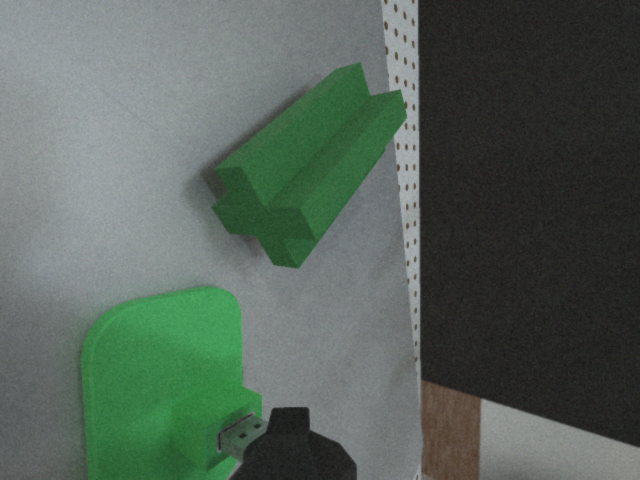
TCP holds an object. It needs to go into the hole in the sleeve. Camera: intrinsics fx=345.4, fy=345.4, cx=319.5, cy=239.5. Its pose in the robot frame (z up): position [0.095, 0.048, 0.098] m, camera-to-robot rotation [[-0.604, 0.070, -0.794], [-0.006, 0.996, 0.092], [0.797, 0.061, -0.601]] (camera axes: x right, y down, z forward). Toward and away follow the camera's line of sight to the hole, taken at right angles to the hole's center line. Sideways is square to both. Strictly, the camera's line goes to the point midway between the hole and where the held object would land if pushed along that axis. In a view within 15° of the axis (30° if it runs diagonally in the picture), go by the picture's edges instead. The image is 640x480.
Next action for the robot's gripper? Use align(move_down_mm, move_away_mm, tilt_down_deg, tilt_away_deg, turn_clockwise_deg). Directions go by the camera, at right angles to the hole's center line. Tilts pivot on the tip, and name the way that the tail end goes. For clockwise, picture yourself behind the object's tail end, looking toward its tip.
align(0.0, -0.1, 1, 1, 0)
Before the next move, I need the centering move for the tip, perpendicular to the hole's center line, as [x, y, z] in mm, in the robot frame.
[0.1, -0.1, 0.0]
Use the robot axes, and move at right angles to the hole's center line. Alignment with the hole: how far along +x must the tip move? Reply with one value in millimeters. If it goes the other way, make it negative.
0.1
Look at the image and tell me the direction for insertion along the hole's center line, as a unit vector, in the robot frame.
[0.00, 0.00, -1.00]
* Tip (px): (237, 431)
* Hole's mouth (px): (236, 430)
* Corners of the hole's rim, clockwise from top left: (218, 434), (252, 412), (252, 428), (218, 450)
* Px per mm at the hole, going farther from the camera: 2.3
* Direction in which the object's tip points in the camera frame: [-0.80, -0.03, 0.60]
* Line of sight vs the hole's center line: 49 degrees
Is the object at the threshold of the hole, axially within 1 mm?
Yes
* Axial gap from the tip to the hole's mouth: 0.2 mm
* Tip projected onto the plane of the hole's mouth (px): (236, 430)
